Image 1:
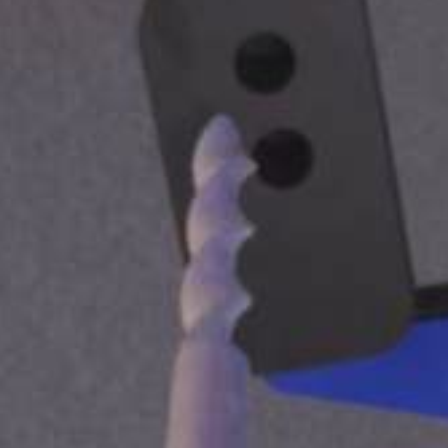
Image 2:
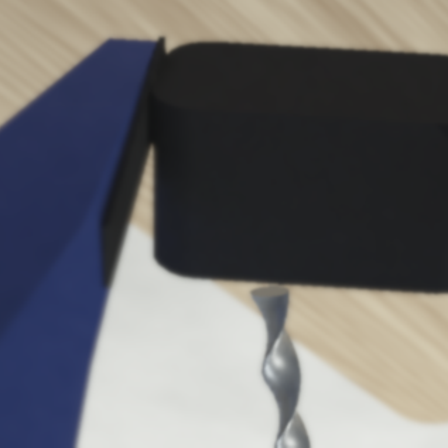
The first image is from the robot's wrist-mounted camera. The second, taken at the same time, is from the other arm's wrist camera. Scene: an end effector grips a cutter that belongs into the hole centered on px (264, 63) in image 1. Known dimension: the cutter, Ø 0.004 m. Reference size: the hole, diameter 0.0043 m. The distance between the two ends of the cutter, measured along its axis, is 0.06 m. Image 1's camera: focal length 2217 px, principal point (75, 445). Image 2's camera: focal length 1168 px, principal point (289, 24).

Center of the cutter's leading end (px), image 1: (226, 142)
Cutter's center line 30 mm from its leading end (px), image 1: (213, 346)
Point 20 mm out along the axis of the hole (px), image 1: (266, 123)
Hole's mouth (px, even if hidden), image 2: (233, 239)
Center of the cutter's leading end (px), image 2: (269, 291)
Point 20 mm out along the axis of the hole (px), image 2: (228, 420)
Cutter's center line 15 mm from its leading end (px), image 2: (287, 416)
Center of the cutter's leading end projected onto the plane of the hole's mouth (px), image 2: (272, 224)
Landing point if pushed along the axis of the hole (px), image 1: (227, 120)

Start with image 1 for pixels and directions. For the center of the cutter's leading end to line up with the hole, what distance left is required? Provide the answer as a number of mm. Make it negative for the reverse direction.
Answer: -2.4

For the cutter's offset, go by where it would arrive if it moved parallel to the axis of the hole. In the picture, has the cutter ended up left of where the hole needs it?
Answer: Yes

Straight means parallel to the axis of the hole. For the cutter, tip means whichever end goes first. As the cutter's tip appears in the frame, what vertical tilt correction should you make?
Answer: Tip tilted down

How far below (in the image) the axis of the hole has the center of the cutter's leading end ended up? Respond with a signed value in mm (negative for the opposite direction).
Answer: 3.9

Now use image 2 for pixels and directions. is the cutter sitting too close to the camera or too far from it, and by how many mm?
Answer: too far from the camera, 3.0 mm

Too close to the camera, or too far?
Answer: Too far.

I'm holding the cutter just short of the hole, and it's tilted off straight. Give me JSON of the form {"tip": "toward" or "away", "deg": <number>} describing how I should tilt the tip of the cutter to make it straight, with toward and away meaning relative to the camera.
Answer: {"tip": "away", "deg": 2}
